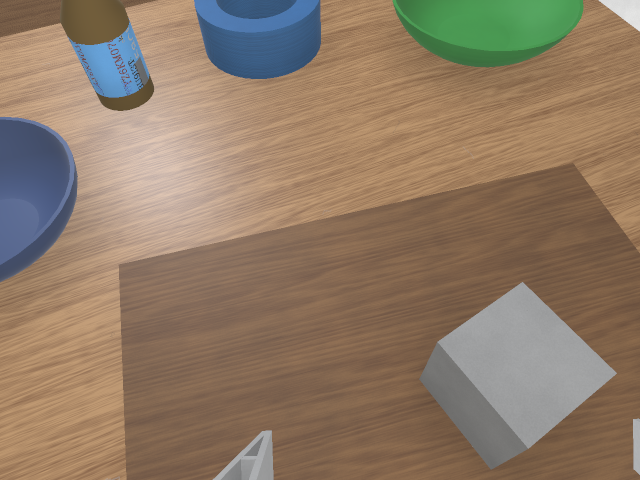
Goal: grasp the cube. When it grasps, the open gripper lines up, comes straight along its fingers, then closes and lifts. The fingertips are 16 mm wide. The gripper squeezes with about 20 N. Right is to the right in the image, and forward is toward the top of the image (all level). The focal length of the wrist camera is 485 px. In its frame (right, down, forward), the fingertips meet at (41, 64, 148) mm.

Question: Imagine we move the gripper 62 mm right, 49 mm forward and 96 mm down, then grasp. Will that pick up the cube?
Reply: Yes.
